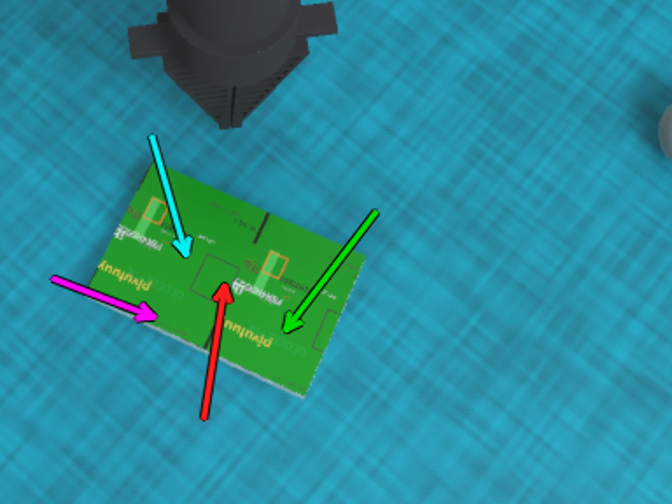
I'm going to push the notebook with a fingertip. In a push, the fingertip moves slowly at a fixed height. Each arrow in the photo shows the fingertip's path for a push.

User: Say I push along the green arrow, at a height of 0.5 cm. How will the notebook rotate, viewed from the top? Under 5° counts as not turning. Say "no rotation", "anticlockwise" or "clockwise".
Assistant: clockwise

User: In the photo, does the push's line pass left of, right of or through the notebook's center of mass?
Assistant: Right of it

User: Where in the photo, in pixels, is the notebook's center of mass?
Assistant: (225, 276)

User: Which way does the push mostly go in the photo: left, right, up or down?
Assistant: down
